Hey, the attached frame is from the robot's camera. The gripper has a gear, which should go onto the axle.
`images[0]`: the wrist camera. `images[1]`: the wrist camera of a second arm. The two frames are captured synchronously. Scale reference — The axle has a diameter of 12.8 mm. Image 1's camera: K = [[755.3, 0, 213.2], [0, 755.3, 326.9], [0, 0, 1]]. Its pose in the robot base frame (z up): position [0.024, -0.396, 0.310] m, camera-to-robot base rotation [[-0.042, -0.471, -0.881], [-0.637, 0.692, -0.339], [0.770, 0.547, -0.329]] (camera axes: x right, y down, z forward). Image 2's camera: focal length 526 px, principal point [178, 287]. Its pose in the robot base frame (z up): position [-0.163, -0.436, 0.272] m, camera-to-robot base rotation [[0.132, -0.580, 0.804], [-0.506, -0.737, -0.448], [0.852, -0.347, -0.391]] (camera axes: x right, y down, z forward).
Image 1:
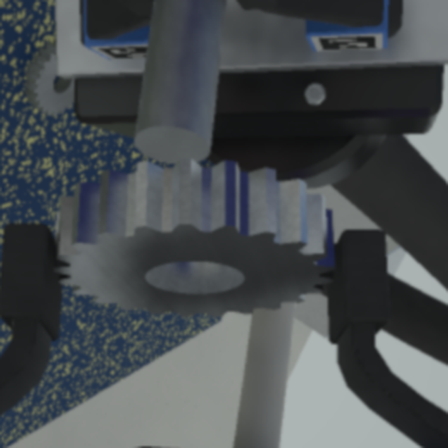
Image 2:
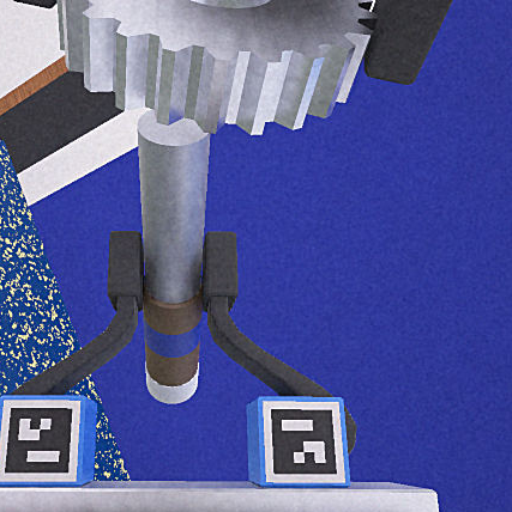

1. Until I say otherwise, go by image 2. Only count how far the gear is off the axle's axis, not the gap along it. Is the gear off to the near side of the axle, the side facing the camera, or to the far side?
near
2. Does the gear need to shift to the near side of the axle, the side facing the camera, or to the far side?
far
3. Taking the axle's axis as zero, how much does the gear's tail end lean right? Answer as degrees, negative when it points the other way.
5
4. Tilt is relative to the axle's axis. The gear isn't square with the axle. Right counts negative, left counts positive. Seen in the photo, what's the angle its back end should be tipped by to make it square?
5°
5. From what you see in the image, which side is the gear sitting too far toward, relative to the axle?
The right
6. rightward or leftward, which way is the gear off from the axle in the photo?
rightward
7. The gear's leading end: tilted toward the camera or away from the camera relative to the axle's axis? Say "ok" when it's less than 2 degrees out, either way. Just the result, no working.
ok
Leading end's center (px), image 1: [195, 223]
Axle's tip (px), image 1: [172, 146]
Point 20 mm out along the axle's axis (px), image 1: [158, 257]
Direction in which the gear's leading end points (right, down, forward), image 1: [0.01, -0.96, 0.26]
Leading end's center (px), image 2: [208, 50]
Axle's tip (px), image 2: [174, 124]
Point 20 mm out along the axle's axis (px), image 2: [175, 1]
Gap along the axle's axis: 13.5 mm
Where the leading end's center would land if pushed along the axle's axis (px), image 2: [204, 128]
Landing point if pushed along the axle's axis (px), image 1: [204, 149]
